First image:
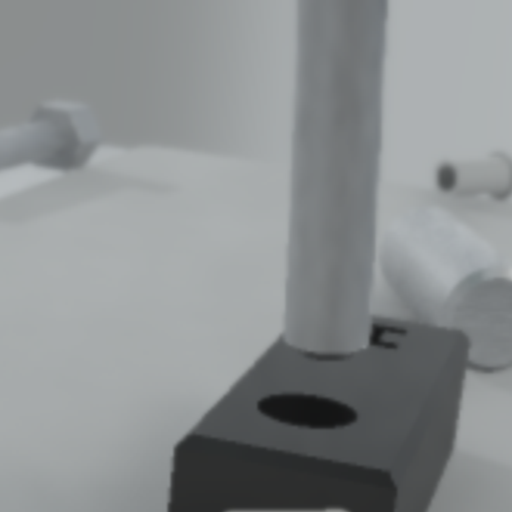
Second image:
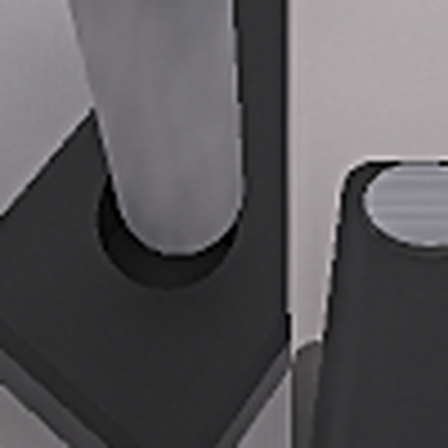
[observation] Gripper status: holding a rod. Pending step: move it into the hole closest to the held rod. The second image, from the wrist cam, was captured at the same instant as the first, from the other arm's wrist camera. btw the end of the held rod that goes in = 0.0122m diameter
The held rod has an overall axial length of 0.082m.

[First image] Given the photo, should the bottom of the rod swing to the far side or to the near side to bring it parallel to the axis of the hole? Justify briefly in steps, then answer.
If it were straight, the rod would be seen about 73° from end-on
It's seen about 72° from end-on
Its tail end leans 73 - 72 = 1° to the near side, so its bottom points to the far side
Answer: near side
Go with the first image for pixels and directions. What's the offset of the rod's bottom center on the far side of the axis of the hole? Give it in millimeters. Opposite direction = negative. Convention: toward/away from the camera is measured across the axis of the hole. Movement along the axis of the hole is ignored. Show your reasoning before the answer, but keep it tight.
The first image: bottom at (325,350), hole at (307,410)
The second image: bottom at (181,193), hole at (168,214)
Let g be the gap along the axis, d the offset away from the first image's camera, and s the offset to the right in the first image
s ≈ 1.5 mm
In the first image it looks 8.7 mm out along the axis: 0.94 g + 0.33 d = 8.7
In the second image it looks 1.8 mm out along the axis: 0.29 g + 0.85 d - 0.44 s = 1.8
Solving: g = 9.4 mm, d = -0.3 mm
Answer: -0.3
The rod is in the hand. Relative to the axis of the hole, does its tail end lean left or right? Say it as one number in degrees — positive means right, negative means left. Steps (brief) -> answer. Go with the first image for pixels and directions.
Bottom at (325,350)
30 mm back along its center line: (336,142)
If it were straight, that would be at (350,142)
The difference has a component of 13.3 px left
At about 7.33 px/mm, that's 13.3 / 7.33 = 1.8 mm
Its tail end leans asin(1.8 / 30) = 3° that way, so its bottom points right
Answer: -3
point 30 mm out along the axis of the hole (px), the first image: (331,206)
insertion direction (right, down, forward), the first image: [-0.07, 0.96, 0.27]
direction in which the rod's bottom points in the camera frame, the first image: [-0.01, 0.96, 0.28]
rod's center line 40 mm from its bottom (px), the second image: (155,23)
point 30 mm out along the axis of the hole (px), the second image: (171,105)
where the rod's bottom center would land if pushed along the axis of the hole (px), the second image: (180,223)
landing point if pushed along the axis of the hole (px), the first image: (318,412)
